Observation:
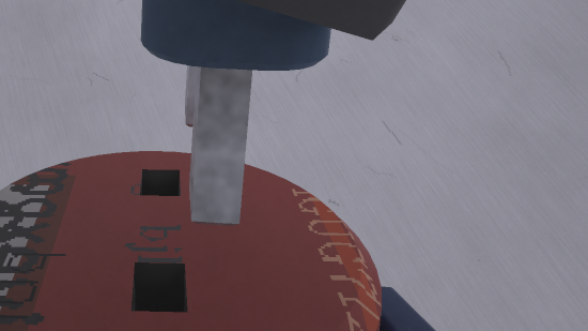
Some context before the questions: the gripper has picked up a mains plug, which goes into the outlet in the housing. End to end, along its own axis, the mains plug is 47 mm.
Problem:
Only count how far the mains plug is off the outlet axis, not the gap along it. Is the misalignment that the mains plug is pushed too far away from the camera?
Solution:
No
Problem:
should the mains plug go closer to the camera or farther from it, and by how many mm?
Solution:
farther from the camera, 3 mm
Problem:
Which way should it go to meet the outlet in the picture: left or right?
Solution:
Left
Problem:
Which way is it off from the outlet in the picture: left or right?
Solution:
Right
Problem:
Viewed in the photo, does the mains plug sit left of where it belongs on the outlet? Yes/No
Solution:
No
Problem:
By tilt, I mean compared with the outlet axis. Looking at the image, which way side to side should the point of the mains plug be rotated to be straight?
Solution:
Right
